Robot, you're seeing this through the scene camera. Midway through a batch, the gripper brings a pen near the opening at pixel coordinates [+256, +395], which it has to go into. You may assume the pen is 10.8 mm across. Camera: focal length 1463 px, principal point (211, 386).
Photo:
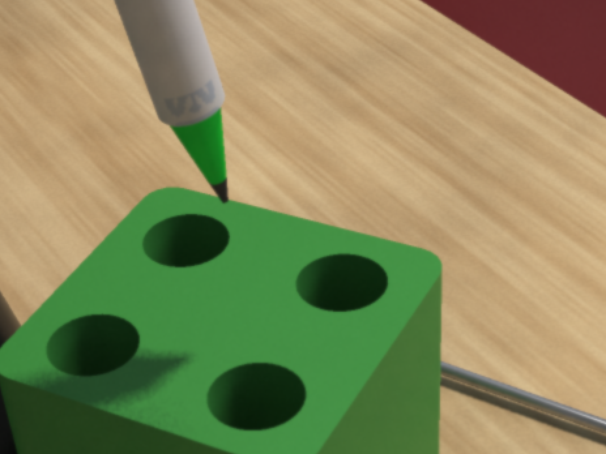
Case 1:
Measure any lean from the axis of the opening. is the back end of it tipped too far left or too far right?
left

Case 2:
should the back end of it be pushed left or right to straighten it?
right

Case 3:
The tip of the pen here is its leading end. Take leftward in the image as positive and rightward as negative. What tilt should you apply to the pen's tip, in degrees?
10.9°

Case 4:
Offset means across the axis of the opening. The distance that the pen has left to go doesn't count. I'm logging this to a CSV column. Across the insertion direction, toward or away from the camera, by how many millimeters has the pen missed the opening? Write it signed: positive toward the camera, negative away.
-15

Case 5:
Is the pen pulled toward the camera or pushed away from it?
pushed

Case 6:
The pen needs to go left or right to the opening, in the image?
Right

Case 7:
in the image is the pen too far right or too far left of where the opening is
too far left

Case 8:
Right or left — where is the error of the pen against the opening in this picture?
Left
